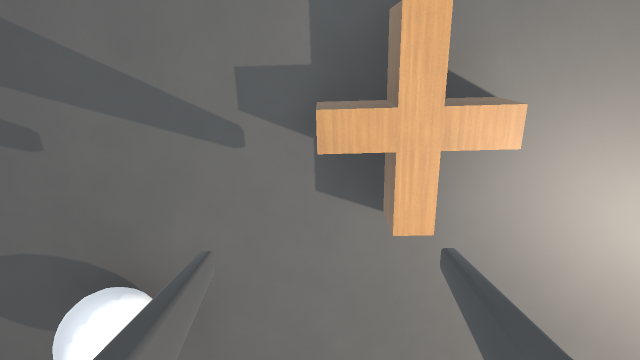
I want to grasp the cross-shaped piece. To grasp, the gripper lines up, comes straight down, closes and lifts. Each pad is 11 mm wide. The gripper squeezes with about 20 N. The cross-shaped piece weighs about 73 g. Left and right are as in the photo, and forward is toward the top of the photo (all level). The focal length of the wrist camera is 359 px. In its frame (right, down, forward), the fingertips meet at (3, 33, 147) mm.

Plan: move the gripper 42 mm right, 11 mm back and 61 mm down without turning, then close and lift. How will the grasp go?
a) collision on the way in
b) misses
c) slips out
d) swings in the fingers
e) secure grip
e
